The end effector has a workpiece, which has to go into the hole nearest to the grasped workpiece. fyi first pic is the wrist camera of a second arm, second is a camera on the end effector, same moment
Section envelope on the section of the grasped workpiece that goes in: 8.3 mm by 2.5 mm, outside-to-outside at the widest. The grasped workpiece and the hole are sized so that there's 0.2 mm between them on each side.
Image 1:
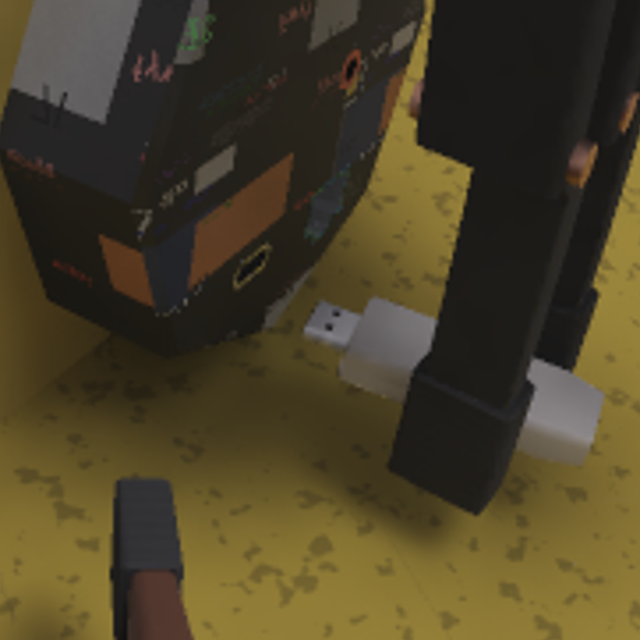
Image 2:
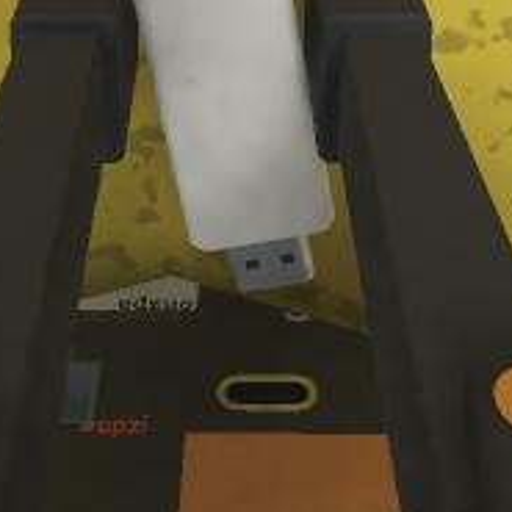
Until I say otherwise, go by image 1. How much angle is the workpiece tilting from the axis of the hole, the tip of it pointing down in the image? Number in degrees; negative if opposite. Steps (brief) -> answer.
Tip at [310, 318]
30 mm back along its center line: [502, 393]
If it were straight, that would be at [495, 405]
The difference has a component of 13.3 px up in the image
At about 7.19 px/mm, that's 13.3 / 7.19 = 1.8 mm
Its tail end leans asin(1.8 / 30) = 3° that way, so its tip points down in the image
Answer: 3
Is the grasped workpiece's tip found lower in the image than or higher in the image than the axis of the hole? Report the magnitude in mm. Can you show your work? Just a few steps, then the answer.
Tip at [310, 318], hole at [251, 265]
Gap along the axis ≈ 11.2 mm
Pushed straight in, it lands at [245, 288]
Its miss has a component of 23.6 px down in the image
Scale that way ≈ 6.77 px/mm
Offset = 23.6 / 6.77 = 3.5 mm
Answer: lower, 3.5 mm
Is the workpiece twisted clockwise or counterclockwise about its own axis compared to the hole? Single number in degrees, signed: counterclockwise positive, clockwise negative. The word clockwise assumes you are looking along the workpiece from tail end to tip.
2
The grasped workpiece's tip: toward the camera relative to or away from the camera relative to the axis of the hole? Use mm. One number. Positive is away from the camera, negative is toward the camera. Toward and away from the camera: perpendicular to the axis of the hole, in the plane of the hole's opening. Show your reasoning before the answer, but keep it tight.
Image 1: tip at [310, 318], hole at [251, 265]
Image 2: tip at [275, 280], hole at [267, 393]
Let g be the gap along the axis, d the offset away from image 1's camera, and s the offset downward in image 1
s ≈ 3.5 mm
In image 1 it looks 10.9 mm out along the axis: 0.93 g + 0.36 d = 10.9
In image 2 it looks 1.1 mm across the axis (right is positive): -0.79 d + 0.61 s = 1.1
Solving: g = 11.2 mm, d = 1.3 mm
Answer: 1.3
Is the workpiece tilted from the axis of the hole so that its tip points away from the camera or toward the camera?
toward
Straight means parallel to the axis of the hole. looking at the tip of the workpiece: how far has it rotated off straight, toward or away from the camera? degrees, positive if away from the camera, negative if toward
-9°
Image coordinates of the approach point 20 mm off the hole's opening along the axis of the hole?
[371, 319]
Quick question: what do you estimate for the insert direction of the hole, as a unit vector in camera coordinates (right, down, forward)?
[-0.78, -0.39, 0.49]
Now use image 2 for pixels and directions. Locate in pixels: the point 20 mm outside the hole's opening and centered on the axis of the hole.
[264, 232]
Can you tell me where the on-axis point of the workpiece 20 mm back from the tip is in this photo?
[238, 110]
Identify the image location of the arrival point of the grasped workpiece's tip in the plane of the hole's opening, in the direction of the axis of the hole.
[276, 366]
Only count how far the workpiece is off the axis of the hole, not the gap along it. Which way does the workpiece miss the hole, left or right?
right
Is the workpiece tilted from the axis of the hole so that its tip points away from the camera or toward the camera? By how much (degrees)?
toward, 3 deg
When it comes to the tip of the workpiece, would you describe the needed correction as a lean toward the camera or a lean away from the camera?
Away
